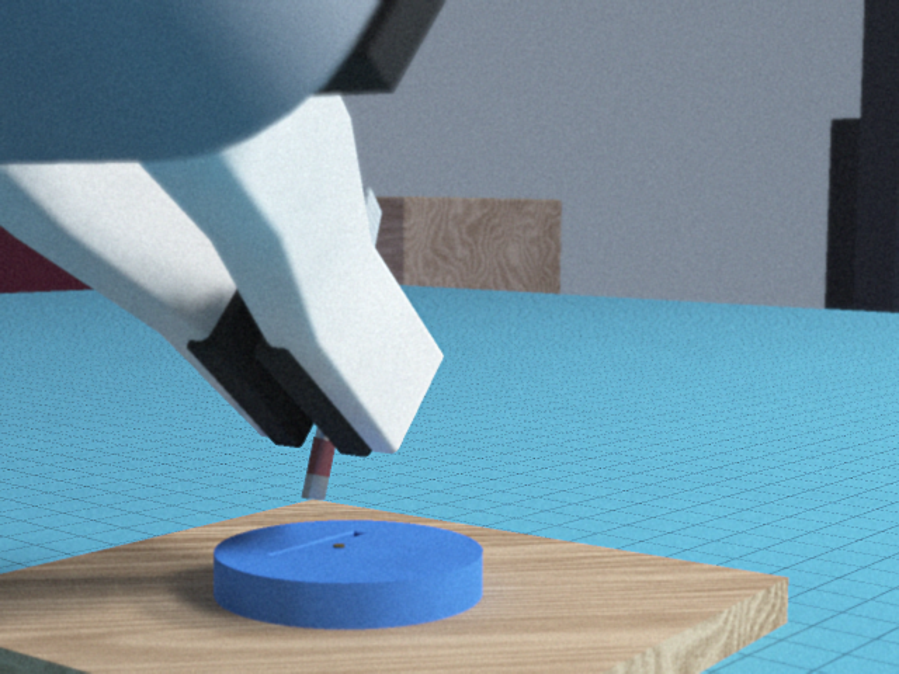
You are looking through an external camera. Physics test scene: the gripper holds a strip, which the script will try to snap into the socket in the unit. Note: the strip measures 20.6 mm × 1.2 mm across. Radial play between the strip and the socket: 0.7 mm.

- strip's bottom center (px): [313, 498]
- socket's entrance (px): [319, 543]
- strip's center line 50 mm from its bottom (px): [372, 210]
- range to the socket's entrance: 24.9 cm
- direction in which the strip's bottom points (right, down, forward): [-0.19, 0.98, -0.11]
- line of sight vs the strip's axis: 88.8 degrees
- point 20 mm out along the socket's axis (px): [319, 426]

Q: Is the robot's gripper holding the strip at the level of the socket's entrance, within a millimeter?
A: no
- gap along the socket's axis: 8 mm
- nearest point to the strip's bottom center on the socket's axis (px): [319, 496]
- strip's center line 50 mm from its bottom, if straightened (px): [314, 198]
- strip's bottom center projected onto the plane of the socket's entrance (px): [313, 545]

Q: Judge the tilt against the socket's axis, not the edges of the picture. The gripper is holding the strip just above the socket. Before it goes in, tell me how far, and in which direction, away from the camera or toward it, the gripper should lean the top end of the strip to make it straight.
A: 10.3 degrees, toward the camera

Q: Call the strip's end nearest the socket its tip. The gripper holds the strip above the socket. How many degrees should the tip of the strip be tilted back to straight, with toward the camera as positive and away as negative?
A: -10.3°

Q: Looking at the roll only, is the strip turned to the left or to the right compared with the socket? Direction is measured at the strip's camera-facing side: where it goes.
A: right

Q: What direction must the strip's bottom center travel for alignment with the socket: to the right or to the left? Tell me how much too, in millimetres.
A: right, 1 mm

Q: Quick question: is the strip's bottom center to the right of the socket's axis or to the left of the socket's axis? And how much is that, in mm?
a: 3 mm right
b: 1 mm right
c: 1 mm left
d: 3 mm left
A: c

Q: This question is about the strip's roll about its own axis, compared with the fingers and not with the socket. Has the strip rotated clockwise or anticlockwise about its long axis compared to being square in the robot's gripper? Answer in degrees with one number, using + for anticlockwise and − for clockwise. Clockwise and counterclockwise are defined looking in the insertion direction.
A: +31.9

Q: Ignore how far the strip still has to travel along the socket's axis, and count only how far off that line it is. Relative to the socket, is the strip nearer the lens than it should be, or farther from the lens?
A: Nearer

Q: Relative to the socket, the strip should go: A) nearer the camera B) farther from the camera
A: B
